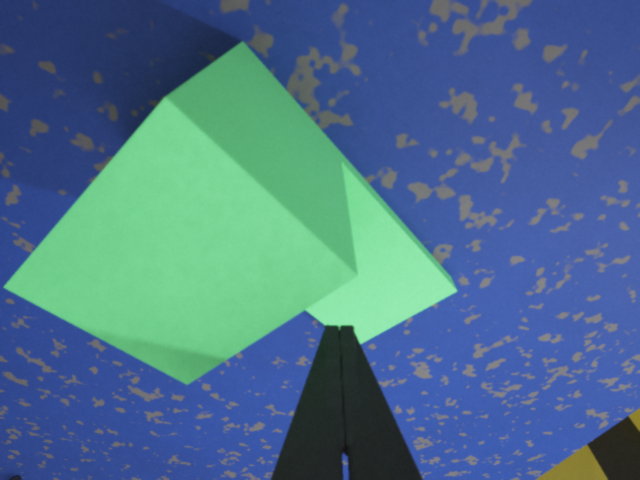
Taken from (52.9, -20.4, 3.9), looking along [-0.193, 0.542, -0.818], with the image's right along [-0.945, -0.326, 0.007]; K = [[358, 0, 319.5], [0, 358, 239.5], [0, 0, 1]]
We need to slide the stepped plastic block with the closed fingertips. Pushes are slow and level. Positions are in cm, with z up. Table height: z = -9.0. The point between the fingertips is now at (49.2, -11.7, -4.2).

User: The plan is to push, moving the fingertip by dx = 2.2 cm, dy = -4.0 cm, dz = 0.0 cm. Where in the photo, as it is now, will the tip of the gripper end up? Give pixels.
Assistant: (313, 216)

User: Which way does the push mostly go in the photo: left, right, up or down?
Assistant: up

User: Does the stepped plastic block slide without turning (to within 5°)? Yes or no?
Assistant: No

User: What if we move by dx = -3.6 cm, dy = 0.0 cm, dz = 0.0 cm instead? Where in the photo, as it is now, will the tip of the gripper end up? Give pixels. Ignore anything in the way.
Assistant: (432, 351)

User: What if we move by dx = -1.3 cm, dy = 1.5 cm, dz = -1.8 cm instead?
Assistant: (352, 326)

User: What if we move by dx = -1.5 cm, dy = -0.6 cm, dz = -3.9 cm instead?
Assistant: (371, 257)

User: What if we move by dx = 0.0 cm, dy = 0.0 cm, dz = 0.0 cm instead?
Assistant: (337, 330)

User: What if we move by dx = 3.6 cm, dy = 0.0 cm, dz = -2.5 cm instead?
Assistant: (246, 258)

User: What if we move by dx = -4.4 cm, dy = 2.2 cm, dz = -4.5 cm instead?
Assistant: (400, 306)

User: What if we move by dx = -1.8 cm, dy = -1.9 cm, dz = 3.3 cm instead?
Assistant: (441, 404)
